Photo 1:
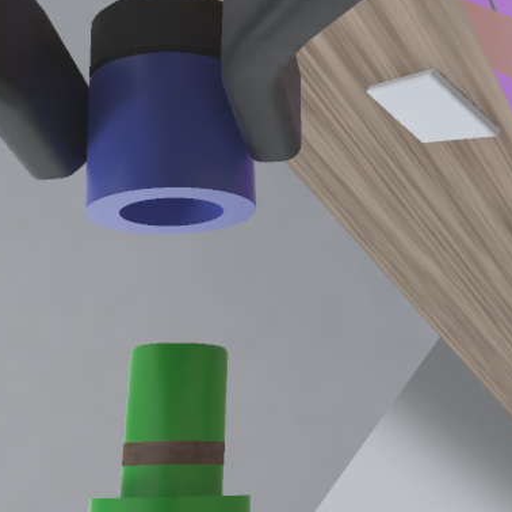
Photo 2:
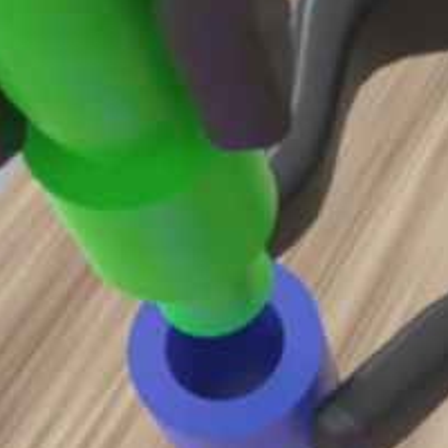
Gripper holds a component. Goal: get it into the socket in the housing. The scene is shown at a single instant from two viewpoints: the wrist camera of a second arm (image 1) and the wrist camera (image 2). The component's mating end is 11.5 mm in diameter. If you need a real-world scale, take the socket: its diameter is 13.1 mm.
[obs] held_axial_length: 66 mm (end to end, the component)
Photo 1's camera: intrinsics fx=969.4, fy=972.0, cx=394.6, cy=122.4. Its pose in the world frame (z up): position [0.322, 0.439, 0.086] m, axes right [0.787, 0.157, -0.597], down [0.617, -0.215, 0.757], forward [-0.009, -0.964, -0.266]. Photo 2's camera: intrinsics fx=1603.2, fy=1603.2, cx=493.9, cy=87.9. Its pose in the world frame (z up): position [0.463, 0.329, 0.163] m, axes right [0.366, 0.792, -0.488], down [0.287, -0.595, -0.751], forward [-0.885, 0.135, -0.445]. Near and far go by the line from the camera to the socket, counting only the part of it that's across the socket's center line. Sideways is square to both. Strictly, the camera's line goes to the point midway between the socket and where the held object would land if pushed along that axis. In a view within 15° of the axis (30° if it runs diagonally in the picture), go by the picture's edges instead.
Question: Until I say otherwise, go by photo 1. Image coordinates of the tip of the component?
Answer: (180, 349)

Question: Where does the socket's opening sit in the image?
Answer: (172, 212)

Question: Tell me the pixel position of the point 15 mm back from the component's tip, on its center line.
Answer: (172, 482)

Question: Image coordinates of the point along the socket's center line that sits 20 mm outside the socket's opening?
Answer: (171, 372)

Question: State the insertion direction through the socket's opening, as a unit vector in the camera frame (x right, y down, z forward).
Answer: [-0.08, -0.93, 0.35]

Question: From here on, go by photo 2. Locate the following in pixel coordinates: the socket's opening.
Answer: (224, 342)

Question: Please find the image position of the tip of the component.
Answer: (215, 283)

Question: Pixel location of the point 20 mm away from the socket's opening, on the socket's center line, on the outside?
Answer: (192, 275)

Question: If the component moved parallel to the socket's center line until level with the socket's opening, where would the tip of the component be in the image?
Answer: (242, 342)

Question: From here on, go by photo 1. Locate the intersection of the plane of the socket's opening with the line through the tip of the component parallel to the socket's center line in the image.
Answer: (179, 208)

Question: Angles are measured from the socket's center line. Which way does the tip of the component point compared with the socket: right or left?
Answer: Right

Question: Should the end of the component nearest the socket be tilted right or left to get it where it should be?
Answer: left

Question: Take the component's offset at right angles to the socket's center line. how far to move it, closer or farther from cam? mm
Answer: farther, 2 mm
